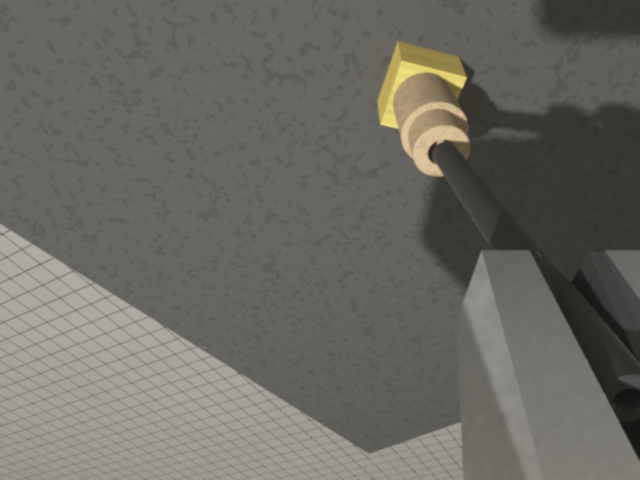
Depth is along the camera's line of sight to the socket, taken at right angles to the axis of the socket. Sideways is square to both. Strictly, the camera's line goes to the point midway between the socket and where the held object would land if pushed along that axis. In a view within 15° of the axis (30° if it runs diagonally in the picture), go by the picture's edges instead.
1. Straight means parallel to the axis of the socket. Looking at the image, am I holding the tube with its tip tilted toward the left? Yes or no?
Yes

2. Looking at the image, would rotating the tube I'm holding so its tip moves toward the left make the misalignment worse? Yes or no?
Yes

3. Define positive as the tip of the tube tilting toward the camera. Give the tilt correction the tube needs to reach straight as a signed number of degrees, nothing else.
10

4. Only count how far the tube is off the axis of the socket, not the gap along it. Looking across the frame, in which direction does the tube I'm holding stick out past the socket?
To the right.

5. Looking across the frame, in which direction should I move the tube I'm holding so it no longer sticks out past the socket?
To the left.

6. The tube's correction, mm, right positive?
-0.7 mm

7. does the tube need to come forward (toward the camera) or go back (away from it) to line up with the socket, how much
back, 0.7 mm

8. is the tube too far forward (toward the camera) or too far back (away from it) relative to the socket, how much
too far forward, 0.7 mm

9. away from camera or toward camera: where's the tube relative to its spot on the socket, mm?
toward camera, 0.7 mm
